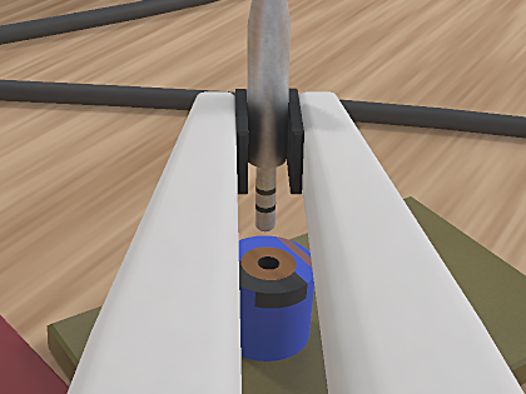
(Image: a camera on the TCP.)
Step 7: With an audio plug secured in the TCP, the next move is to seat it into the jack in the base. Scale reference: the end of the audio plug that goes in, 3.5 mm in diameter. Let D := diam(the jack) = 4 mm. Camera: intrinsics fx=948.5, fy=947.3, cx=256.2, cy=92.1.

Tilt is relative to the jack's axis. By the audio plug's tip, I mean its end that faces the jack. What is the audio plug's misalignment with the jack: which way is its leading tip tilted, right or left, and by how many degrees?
Right, 2.5 degrees
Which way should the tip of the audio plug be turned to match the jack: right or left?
Left
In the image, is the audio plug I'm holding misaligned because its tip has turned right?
Yes
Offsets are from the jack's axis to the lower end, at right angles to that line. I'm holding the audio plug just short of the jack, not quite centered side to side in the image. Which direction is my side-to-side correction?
Rightward.
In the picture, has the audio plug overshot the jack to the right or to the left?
It has overshot to the left.
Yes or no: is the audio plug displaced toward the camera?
Yes
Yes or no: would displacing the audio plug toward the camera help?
No
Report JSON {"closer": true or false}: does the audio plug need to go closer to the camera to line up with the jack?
{"closer": false}
